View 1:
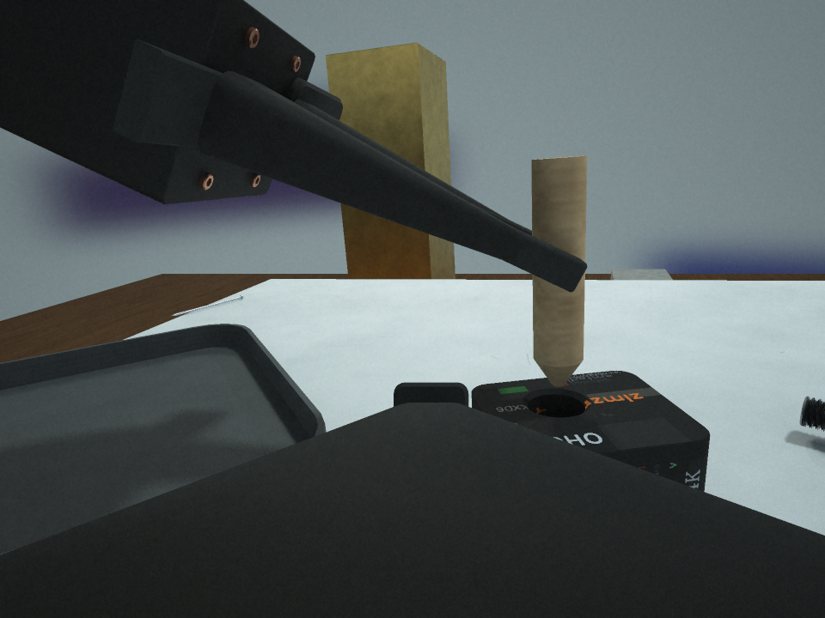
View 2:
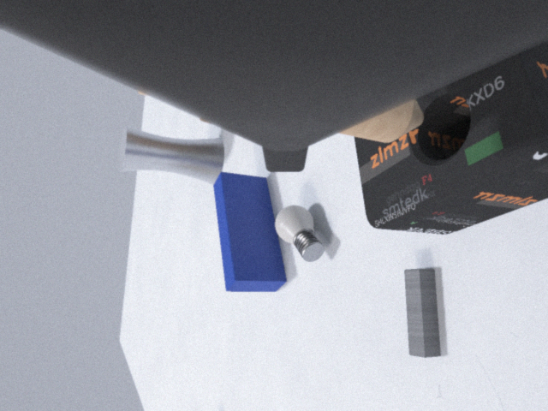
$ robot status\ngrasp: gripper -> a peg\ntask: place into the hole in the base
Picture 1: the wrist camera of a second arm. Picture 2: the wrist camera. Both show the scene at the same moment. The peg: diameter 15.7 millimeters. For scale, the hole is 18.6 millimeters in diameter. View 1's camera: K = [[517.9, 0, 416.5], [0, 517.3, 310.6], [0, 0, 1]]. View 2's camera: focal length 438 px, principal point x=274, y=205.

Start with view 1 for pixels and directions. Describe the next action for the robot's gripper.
It's lined up and straight, so push it straight in.
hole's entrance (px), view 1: x=556, y=402
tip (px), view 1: x=557, y=384
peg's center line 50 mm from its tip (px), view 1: x=558, y=232
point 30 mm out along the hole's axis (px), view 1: x=557, y=316
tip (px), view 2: x=418, y=118
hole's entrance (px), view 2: x=438, y=126
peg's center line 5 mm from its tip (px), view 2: x=404, y=115
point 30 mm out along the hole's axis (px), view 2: x=348, y=105
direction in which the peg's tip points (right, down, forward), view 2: [0.89, 0.09, 0.44]
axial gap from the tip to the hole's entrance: 6.8 mm
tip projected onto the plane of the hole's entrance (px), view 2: x=437, y=123
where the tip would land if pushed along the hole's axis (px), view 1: x=557, y=403

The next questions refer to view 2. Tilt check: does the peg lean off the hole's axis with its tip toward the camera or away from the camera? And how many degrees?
0°
